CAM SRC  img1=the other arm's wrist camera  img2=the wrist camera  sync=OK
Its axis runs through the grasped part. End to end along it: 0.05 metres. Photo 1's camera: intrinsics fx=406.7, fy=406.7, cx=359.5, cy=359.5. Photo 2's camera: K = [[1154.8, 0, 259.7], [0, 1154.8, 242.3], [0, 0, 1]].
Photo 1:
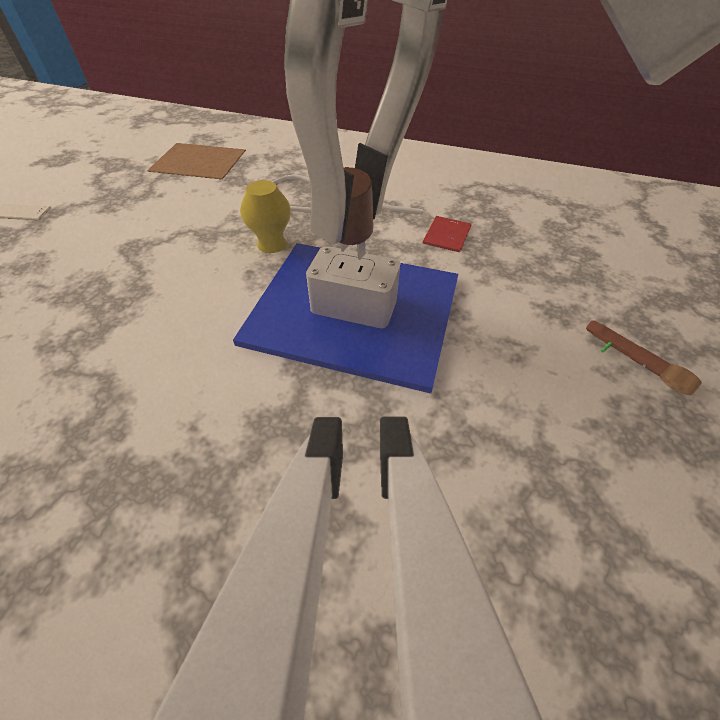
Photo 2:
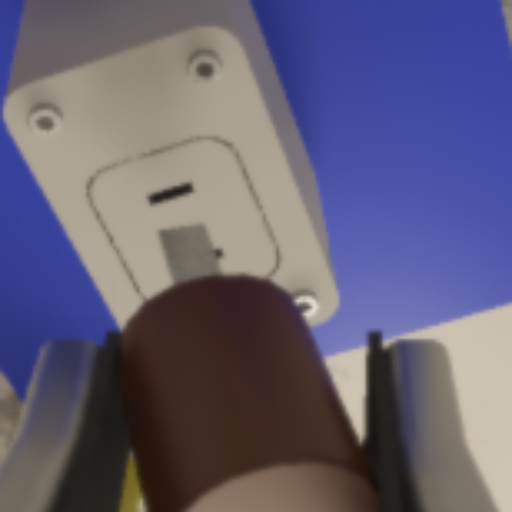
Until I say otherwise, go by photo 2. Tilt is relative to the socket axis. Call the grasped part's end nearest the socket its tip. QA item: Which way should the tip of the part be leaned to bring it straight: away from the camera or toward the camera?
The tip should be leaned 2.9° toward the camera.
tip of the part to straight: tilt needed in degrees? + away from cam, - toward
-2.9°
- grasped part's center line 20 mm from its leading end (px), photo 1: (351, 227)
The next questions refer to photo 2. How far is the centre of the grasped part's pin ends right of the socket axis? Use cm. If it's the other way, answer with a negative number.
-0.06
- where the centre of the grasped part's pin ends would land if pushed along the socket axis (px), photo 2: (182, 218)
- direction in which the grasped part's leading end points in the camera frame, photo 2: [-0.24, -0.56, 0.79]
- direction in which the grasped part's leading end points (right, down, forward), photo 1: [0.05, 0.49, 0.87]
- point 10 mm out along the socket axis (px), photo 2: (187, 270)
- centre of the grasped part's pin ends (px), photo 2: (183, 267)
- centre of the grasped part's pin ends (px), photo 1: (353, 252)
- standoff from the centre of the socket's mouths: 1.14 cm
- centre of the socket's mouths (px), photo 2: (186, 227)
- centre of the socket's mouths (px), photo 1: (350, 267)
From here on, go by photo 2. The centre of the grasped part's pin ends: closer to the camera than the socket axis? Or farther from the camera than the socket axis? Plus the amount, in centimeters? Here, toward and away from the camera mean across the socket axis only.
0.16 cm closer
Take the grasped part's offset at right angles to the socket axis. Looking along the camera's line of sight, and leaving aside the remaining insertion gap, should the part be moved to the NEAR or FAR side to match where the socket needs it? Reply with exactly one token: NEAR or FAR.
FAR
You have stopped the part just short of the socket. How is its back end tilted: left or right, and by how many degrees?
Right, 9.8°
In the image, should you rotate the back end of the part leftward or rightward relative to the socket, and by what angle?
Leftward, 9.8°
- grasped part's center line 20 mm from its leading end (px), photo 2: (214, 361)
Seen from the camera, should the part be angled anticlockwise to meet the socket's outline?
Yes
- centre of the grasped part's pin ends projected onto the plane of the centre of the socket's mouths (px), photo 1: (353, 267)
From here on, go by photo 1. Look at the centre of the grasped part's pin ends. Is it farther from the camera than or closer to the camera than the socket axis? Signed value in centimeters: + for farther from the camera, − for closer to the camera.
-0.05
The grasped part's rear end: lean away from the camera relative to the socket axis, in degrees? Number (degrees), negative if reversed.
-9.6
